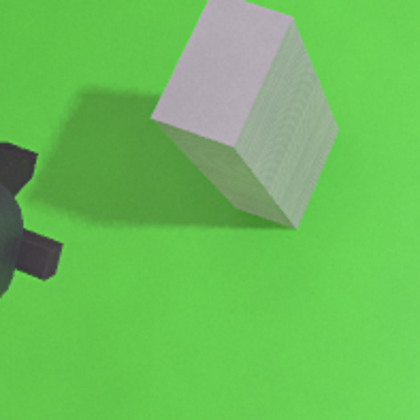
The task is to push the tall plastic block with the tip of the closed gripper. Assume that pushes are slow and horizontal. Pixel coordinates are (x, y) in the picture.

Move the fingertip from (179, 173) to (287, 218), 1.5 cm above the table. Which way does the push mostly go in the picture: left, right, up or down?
right

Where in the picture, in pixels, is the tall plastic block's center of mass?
(260, 125)

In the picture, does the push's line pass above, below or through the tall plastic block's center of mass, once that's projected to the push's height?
Below it

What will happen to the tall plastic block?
It slides, and turns counterclockwise by about 50° (seen from above).
